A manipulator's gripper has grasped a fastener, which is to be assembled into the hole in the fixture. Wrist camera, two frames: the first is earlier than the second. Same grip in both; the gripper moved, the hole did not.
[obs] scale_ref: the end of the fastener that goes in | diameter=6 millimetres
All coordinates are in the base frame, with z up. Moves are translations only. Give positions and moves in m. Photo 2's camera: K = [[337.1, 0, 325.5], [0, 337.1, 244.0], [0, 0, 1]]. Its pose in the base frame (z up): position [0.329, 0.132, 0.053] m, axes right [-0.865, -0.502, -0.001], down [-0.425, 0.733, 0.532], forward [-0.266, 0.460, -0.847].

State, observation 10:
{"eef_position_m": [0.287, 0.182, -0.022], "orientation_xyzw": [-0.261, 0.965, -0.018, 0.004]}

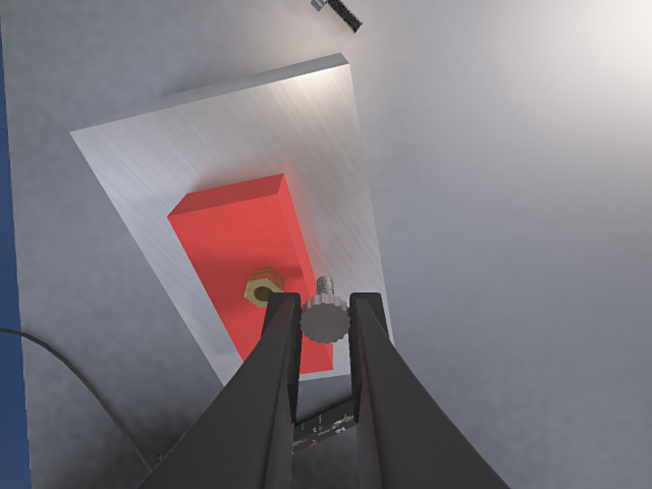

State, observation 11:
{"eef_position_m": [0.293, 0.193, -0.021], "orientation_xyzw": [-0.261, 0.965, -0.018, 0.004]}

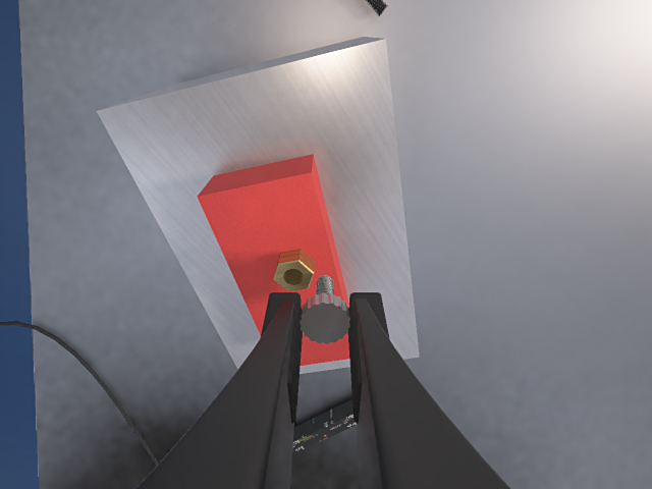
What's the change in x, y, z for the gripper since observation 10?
[0.006, 0.011, 0.001]

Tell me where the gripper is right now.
[0.293, 0.193, -0.021]

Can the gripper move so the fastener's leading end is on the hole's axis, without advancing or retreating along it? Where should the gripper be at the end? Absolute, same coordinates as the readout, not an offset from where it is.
[0.303, 0.198, -0.021]
